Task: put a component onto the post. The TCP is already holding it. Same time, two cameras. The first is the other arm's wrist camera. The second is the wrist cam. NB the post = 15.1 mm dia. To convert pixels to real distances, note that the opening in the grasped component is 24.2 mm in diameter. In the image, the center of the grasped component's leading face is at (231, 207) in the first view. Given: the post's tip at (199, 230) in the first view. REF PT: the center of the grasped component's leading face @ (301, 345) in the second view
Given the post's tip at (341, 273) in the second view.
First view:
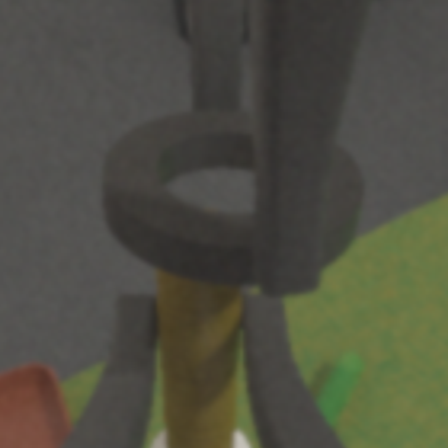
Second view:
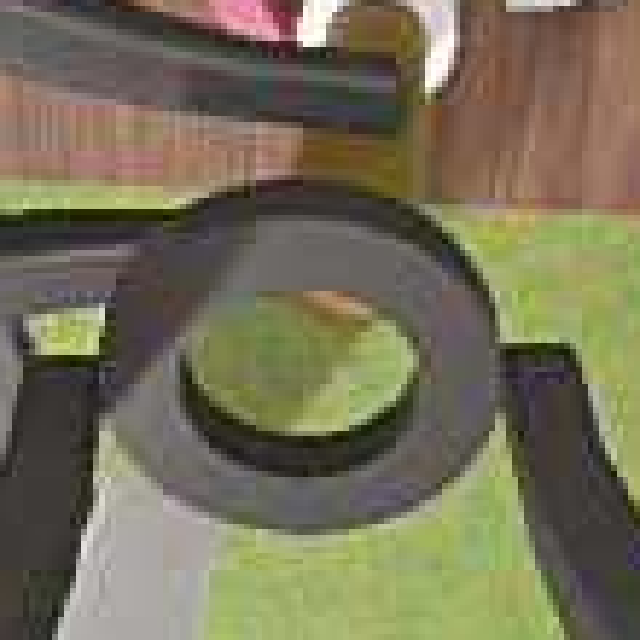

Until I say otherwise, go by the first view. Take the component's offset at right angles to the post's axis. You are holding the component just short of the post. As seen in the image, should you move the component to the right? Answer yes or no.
No
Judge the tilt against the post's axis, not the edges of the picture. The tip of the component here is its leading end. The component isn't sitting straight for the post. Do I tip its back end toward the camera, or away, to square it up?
Toward
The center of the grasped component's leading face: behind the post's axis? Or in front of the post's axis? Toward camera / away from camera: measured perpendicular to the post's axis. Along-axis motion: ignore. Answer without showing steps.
in front
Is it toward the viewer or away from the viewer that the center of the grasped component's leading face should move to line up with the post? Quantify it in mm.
away, 2.7 mm
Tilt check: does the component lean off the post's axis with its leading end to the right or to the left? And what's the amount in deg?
left, 3 degrees
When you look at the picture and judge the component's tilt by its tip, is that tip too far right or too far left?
The tip is too far left.
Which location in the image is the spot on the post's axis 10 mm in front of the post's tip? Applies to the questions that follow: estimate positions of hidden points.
(198, 182)
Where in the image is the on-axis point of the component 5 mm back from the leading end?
(233, 180)
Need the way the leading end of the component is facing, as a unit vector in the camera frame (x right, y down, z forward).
[-0.07, 0.78, 0.63]
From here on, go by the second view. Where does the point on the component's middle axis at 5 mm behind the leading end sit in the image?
(299, 375)
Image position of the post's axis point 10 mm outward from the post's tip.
(334, 325)
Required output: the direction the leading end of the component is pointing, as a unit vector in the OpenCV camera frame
[0.01, -0.58, 0.81]
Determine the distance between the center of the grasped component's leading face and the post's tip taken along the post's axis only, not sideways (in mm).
7.0 mm
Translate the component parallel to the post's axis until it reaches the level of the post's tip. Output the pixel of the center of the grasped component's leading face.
(307, 308)
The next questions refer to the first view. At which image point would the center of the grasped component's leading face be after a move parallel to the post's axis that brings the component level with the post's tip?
(230, 241)
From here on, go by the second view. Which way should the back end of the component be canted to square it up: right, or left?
It should be canted left.
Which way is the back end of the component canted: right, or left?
It's canted right.
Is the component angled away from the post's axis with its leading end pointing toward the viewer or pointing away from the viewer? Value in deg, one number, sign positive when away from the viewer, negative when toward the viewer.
-3
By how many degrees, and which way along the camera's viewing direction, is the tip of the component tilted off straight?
3° toward the camera
